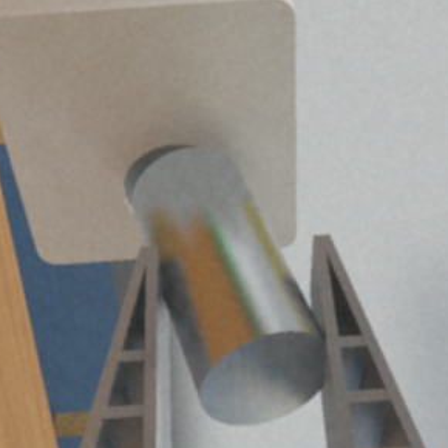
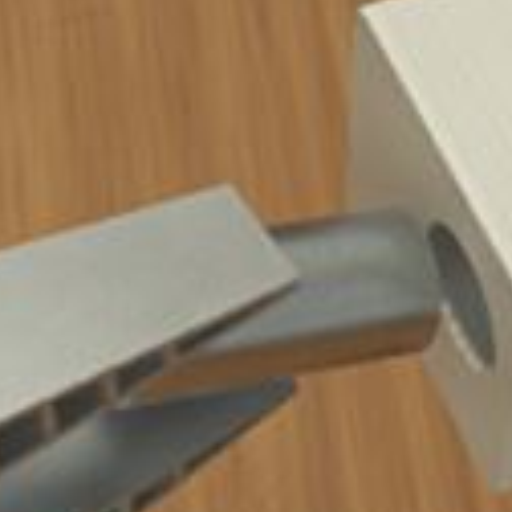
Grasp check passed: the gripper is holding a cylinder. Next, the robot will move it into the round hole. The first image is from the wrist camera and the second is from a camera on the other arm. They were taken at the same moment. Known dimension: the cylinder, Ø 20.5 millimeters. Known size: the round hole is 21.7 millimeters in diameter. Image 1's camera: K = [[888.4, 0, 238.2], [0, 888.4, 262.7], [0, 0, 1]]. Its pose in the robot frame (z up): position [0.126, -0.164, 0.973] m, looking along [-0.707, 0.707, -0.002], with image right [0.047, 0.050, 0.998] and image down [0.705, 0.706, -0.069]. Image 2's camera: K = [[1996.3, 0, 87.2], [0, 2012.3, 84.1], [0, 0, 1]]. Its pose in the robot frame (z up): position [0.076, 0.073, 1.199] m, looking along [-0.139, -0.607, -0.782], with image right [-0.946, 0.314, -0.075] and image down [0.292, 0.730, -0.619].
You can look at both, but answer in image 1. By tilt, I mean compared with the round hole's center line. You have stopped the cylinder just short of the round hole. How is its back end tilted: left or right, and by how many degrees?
Right, 15°
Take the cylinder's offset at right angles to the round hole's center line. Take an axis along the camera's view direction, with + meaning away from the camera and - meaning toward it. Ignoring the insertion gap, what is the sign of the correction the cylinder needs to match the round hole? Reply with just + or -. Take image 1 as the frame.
+
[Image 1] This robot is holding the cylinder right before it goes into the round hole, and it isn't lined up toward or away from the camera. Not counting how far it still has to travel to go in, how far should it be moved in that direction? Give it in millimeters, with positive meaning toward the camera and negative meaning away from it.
-4.7 mm
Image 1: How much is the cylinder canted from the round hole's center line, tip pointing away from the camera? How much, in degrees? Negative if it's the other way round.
1
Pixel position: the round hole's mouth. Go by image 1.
(181, 190)
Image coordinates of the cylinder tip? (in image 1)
(188, 194)
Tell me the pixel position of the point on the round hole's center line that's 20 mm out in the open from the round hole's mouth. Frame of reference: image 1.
(181, 266)
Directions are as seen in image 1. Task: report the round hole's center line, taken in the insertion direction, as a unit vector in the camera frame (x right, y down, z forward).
[-0.05, -0.71, 0.71]
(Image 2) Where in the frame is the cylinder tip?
(402, 278)
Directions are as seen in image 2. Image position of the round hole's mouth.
(460, 297)
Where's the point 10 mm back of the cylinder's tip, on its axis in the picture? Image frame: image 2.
(338, 290)
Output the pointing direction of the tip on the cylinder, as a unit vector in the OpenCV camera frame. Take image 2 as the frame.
[0.93, -0.12, 0.34]
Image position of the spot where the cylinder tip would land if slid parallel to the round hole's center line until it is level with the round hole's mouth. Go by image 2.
(447, 264)
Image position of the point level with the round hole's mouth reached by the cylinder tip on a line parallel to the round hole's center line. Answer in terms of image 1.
(187, 170)
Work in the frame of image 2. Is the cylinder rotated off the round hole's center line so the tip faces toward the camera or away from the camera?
Away
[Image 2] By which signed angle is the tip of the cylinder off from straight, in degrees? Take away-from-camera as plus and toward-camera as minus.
+13°
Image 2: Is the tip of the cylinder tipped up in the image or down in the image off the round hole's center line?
Down
